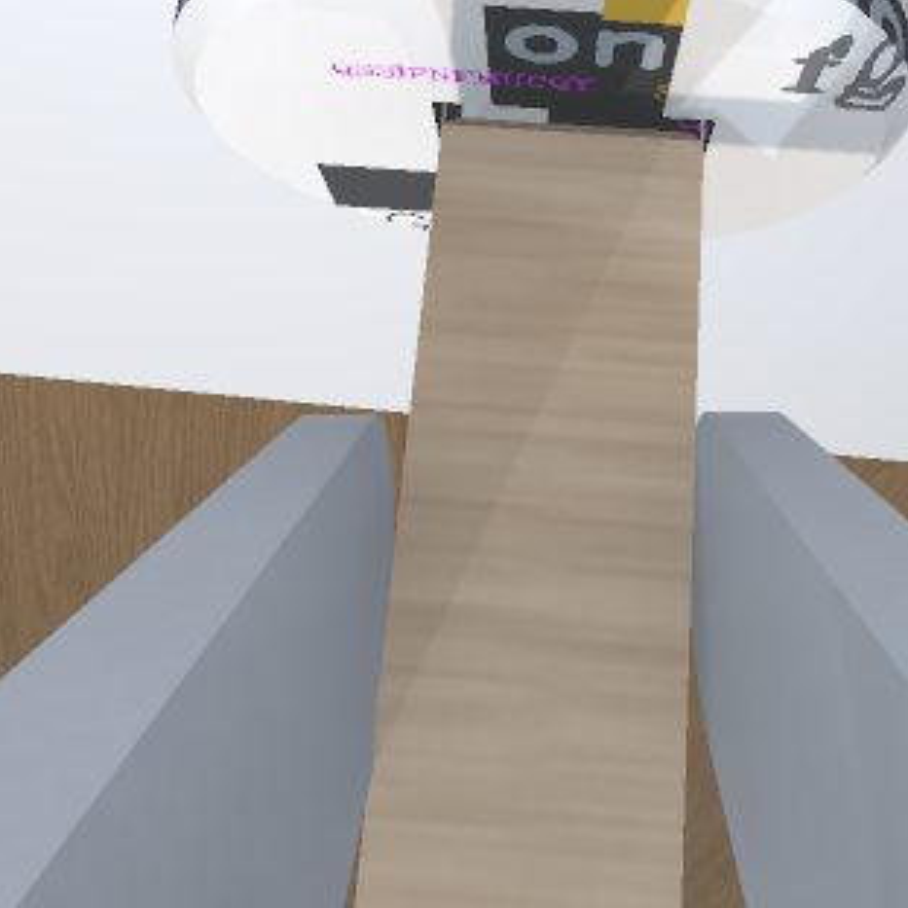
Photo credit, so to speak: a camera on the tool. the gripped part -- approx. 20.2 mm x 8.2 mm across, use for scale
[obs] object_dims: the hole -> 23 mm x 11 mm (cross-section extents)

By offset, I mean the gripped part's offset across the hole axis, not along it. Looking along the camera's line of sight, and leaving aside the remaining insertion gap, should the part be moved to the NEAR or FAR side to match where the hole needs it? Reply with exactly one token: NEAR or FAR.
FAR

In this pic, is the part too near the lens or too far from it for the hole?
Too near
